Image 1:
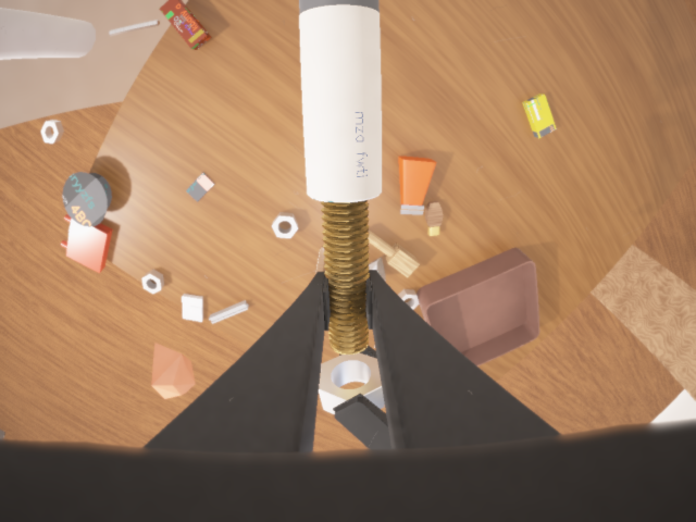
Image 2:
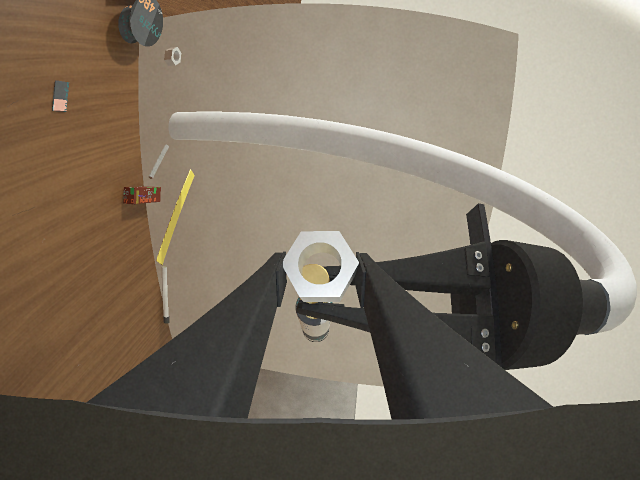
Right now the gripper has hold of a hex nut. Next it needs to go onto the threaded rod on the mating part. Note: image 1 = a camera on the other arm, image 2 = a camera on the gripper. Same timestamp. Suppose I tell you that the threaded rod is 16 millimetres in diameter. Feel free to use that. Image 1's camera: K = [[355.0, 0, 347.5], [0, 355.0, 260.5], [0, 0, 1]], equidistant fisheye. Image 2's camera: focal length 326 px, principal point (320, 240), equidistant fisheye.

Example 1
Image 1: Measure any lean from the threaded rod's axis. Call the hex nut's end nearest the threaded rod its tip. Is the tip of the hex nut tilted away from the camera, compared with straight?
No
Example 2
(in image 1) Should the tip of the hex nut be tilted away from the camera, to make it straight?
Yes
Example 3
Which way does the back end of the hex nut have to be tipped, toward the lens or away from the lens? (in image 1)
Toward the lens
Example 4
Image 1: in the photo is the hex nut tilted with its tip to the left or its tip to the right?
left
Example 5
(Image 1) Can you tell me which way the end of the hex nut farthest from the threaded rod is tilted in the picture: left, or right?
Right
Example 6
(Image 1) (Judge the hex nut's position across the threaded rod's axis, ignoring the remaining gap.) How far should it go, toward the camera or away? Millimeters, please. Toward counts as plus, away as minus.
-4.3 mm
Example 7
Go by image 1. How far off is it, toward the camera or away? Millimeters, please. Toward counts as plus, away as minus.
+4.3 mm
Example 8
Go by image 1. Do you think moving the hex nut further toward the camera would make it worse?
Yes
